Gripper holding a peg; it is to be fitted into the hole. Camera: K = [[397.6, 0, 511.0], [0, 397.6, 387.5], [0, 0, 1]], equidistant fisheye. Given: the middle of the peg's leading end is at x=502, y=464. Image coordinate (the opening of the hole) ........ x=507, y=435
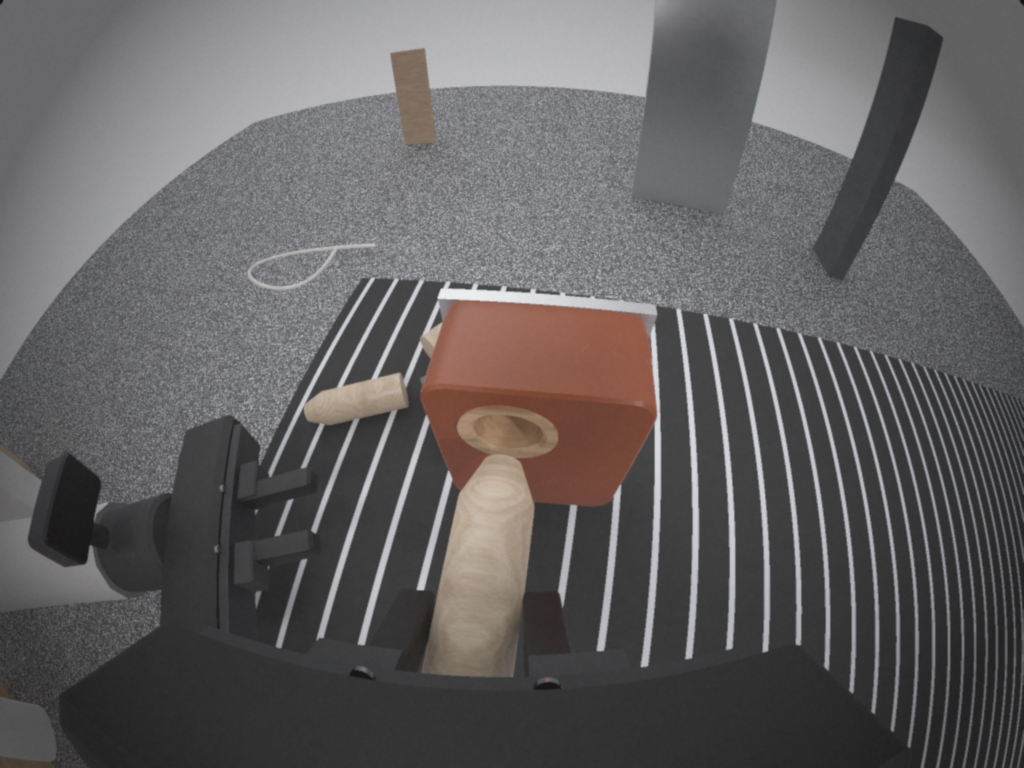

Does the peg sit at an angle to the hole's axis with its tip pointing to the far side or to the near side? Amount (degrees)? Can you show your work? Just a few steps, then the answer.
If it were straight, the peg would be seen about 66° from end-on
It's seen about 60° from end-on
Its back end leans 66 - 60 = 6° to the near side, so its tip points to the far side
Answer: Far side, 6°

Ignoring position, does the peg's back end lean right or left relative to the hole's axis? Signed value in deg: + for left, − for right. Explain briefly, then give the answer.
Tip at x=502, y=464
50 mm back along its center line: x=478, y=607
If it were straight, that would be at x=481, y=610
The difference has a component of 2.7 px left
At about 3.38 px/mm, that's 2.7 / 3.38 = 0.8 mm
Its back end leans asin(0.8 / 50) = 1° that way, so its tip points right
Answer: 1
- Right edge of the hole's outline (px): x=542, y=440
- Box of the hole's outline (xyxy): [472, 417, 542, 451]
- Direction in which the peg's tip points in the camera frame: [0.13, -0.75, 0.65]
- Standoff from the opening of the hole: 11.4 mm
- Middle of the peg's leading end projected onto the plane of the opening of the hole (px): x=506, y=435
